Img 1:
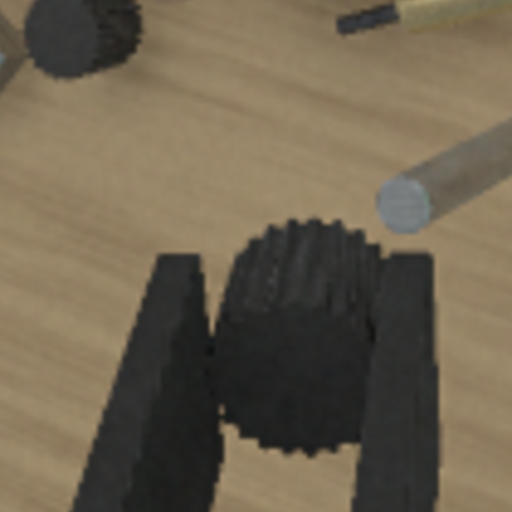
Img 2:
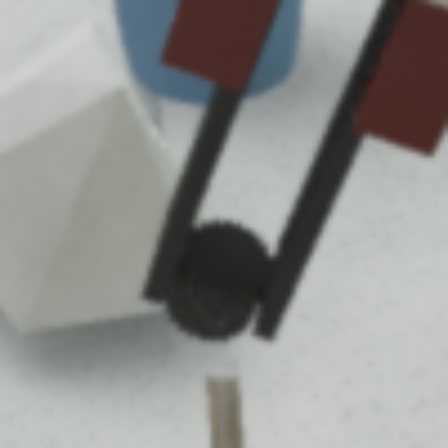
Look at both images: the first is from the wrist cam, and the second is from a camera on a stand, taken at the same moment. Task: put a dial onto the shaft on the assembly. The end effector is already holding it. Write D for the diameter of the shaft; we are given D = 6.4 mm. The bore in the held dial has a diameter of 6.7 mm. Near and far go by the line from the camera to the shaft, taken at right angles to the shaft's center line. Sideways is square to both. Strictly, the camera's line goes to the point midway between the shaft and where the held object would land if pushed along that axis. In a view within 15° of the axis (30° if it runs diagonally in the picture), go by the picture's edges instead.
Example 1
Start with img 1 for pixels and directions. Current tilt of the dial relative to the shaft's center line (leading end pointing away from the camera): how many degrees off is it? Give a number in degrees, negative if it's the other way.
8.9
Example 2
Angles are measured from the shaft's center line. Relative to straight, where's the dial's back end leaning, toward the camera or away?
It's leaning toward the camera.
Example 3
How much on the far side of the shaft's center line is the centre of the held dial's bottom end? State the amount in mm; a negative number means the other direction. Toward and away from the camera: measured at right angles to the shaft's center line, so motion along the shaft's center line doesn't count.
3
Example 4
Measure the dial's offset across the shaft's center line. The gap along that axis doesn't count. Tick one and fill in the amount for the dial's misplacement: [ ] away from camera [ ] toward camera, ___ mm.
Away from camera, 3 mm
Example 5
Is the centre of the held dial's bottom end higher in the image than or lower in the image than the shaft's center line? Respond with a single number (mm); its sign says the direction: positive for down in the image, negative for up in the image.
3
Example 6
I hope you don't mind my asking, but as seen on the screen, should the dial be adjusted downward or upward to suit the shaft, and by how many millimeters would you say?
Upward, 3 mm
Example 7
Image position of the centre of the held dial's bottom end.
(315, 293)
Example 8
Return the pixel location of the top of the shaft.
(401, 206)
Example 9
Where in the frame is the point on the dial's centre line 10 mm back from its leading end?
(303, 349)
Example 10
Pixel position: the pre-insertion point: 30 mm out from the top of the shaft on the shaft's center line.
(267, 281)
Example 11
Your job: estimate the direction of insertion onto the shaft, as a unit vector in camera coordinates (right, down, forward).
[0.32, -0.32, 0.89]
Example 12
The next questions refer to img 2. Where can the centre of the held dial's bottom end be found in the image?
(208, 304)
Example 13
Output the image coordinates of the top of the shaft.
(222, 369)
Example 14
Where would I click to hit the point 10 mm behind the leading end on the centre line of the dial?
(220, 273)
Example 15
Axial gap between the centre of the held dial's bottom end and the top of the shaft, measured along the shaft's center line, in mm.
19 mm
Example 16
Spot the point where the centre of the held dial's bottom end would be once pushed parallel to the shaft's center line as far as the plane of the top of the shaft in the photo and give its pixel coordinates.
(214, 383)
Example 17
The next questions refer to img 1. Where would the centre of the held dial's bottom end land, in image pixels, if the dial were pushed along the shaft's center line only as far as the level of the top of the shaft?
(394, 246)
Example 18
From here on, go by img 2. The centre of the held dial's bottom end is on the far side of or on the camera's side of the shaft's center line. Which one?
Camera's side
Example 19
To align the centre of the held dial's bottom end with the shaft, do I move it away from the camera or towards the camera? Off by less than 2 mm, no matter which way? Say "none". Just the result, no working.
Away
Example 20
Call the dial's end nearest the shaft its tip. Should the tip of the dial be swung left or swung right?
It should be swung right.
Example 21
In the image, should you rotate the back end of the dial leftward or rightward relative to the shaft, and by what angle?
Leftward, 15.6°
